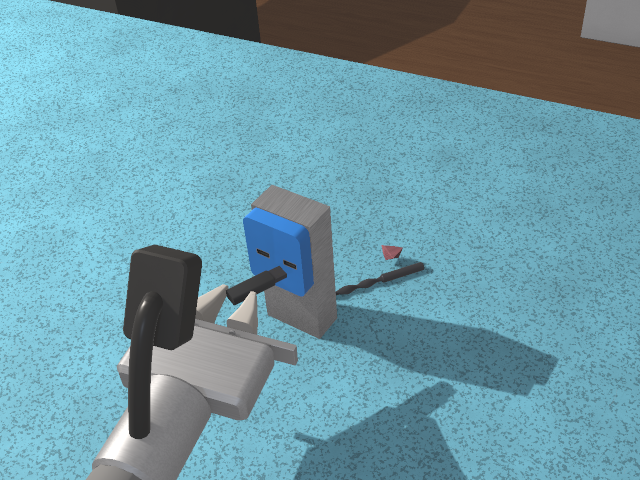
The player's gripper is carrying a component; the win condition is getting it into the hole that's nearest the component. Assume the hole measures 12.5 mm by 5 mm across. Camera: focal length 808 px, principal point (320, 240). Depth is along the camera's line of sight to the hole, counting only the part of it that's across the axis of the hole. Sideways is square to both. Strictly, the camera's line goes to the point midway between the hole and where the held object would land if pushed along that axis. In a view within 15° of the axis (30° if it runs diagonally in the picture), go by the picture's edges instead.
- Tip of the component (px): (283, 271)
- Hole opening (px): (289, 264)
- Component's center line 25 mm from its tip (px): (257, 284)
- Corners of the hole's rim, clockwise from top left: (283, 259), (295, 265), (296, 269), (283, 264)
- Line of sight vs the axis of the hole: 56 deg
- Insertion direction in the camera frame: [0.55, -0.59, 0.60]
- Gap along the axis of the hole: 9.9 mm
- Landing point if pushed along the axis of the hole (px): (290, 264)
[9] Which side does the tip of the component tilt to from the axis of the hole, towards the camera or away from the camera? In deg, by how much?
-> 12 deg towards
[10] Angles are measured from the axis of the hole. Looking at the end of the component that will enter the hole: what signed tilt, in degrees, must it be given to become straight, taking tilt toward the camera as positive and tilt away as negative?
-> -12°
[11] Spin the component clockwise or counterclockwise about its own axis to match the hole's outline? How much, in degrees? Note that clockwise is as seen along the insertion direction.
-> Can't tell exactly from this view: probably between 23 deg clockwise and 7 deg counterclockwise. A closer look or another angle would help.
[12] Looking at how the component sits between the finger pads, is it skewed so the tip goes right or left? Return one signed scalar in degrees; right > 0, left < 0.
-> +36
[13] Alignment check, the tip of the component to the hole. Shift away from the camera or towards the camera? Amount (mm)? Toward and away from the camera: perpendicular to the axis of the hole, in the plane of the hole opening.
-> 0.9 mm away
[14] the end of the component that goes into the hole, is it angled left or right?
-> right
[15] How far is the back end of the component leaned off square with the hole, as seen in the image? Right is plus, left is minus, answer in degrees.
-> -19°
